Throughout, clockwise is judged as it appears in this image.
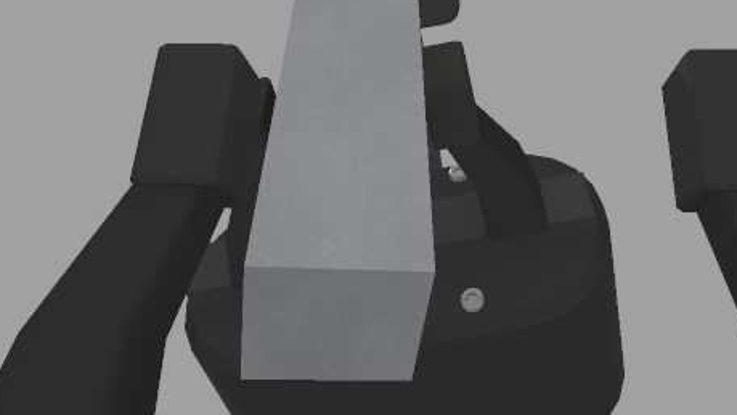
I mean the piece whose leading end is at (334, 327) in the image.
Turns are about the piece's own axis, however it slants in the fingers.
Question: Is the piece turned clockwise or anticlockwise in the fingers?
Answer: Clockwise
